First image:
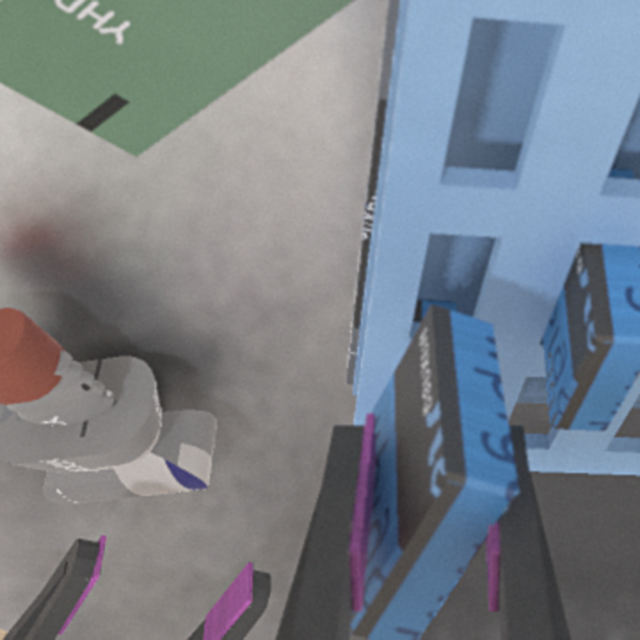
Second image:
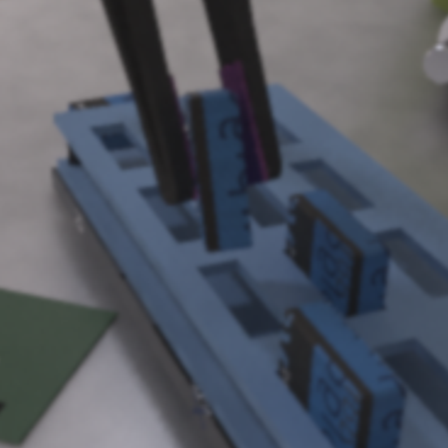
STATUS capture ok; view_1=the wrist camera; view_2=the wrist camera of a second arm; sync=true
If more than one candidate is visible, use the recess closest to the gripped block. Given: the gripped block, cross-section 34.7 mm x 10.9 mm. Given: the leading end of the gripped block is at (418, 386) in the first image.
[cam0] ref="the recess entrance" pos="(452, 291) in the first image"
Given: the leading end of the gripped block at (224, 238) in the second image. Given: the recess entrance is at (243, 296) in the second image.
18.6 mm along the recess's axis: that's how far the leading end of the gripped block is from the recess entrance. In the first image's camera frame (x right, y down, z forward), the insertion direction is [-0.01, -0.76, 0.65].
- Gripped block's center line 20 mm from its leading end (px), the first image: (423, 479)
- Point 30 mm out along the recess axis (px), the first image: (455, 452)
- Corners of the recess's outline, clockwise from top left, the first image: (429, 233), (502, 237), (471, 341), (408, 338)
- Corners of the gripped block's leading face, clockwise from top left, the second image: (202, 229), (237, 225), (249, 248), (209, 253)
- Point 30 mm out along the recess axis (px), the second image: (248, 193)
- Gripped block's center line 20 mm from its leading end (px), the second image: (215, 157)
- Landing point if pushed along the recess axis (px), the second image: (222, 301)
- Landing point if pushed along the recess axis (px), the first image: (419, 290)
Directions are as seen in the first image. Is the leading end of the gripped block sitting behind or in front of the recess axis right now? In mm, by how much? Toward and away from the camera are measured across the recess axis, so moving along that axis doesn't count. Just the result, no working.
0.5 mm in front
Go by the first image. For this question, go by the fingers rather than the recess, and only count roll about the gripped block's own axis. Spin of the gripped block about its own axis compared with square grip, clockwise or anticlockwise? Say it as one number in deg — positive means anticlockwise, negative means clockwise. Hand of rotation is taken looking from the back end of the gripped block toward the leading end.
-25
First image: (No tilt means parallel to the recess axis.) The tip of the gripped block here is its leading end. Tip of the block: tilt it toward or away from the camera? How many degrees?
Toward, 21°
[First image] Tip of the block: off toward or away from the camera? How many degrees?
Away, 21°
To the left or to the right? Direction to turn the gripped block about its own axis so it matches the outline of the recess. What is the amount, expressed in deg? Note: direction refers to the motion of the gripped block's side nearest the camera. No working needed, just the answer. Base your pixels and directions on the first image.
18 deg left
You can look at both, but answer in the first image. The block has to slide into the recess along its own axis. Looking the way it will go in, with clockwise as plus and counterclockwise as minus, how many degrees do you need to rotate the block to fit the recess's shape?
-18°
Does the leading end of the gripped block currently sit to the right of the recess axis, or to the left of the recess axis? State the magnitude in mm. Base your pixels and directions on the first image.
6.0 mm left
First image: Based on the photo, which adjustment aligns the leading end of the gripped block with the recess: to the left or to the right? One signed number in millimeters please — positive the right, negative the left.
6.0
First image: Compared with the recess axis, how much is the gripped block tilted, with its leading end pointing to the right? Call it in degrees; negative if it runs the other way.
-3
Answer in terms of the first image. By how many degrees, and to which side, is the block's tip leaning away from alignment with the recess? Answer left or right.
3 degrees, left
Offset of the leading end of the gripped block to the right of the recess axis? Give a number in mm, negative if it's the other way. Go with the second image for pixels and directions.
-5.3
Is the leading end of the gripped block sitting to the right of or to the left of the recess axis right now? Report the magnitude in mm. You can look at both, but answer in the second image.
5.3 mm left
